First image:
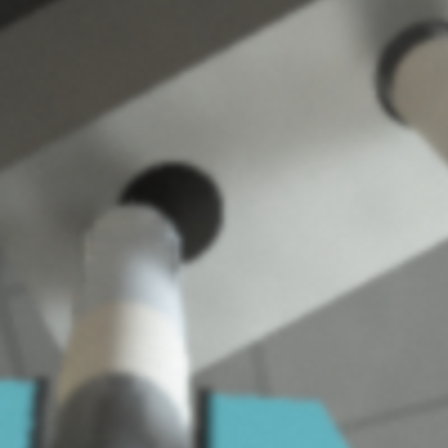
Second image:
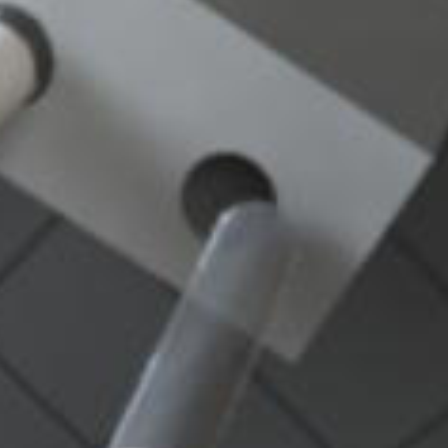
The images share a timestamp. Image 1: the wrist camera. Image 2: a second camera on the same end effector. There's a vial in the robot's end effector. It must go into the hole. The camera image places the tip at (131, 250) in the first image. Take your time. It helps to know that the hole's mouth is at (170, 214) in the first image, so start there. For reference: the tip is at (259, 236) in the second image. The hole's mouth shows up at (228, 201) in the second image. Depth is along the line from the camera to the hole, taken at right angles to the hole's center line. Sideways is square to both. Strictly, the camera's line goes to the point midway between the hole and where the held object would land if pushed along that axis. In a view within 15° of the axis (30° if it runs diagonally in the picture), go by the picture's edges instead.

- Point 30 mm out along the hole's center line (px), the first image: (217, 304)
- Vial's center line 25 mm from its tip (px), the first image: (128, 300)
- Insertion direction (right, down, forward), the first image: [-0.16, -0.41, 0.90]
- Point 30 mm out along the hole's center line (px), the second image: (162, 296)
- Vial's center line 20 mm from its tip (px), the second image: (216, 331)
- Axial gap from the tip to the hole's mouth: 4 mm
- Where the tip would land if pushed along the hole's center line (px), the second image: (267, 225)
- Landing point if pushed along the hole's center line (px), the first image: (126, 240)
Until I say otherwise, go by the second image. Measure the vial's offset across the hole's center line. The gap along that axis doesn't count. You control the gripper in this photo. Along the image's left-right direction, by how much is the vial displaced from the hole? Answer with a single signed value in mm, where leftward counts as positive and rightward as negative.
-5 mm
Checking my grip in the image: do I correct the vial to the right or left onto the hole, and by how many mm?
Left, 5 mm
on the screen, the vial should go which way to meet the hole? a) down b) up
b
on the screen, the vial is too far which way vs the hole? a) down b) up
a
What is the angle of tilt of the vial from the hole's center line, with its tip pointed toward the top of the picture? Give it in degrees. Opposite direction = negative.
11
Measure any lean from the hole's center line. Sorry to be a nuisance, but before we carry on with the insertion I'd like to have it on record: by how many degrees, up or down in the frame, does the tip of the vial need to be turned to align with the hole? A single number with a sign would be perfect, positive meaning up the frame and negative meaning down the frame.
-11°
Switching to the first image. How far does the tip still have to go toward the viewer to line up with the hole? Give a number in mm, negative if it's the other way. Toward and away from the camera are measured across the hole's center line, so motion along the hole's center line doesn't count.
0
